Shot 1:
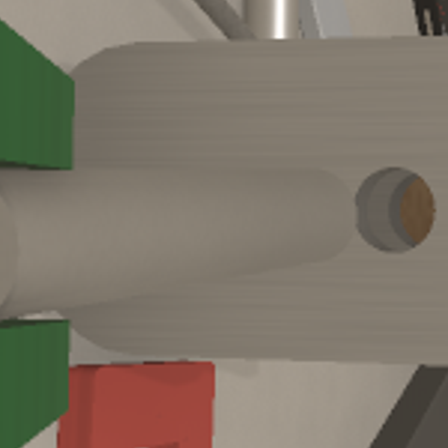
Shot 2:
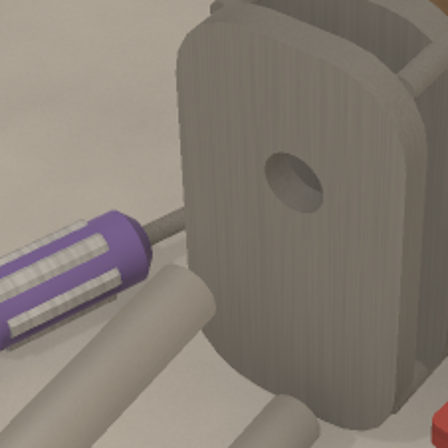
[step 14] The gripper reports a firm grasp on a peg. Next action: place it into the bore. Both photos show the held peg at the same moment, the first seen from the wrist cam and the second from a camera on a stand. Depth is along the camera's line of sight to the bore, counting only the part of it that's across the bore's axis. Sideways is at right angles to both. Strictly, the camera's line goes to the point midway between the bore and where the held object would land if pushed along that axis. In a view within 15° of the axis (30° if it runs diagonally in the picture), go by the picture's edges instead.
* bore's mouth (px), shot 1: [393, 210]
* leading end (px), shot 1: [312, 215]
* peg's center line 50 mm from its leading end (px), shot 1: [96, 235]
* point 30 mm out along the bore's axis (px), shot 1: [323, 208]
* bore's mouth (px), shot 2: [293, 183]
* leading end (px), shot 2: [187, 292]
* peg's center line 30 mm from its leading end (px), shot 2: [73, 411]
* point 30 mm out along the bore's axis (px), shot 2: [187, 282]
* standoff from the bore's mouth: 31.3 mm
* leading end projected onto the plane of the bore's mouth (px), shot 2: [297, 188]
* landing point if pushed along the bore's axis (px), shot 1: [387, 215]

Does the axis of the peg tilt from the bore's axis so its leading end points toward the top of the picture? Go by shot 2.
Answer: yes

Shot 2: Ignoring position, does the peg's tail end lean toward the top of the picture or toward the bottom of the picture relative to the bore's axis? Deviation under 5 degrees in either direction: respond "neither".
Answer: neither

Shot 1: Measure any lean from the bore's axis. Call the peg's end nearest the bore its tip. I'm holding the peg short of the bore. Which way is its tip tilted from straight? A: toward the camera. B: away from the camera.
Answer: A
